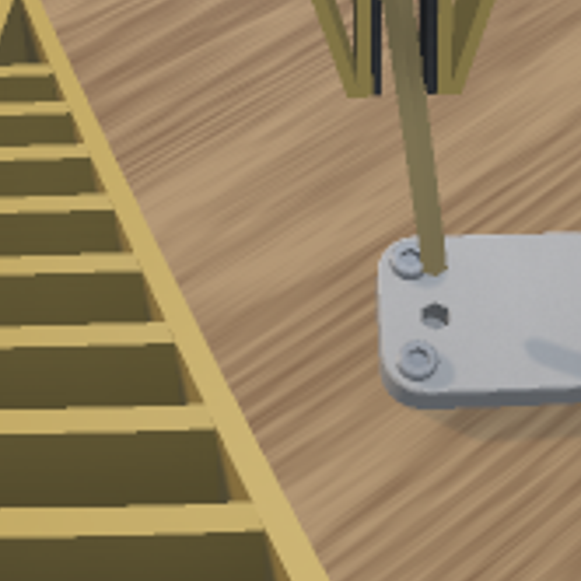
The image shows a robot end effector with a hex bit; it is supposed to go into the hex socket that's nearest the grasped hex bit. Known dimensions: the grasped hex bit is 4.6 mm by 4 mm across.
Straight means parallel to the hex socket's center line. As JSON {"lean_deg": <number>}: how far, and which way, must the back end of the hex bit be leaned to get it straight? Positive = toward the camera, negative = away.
{"lean_deg": 13}
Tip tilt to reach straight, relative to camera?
13° away from the camera.
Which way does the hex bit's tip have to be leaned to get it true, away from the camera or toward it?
Away
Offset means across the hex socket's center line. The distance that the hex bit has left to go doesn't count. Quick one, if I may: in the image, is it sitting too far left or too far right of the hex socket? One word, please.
left
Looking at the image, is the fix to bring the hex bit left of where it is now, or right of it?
The fix is to bring it right.
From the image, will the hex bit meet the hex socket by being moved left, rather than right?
No
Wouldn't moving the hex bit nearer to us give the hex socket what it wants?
Yes
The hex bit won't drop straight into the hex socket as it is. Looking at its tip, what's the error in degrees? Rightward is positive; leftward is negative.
+14°
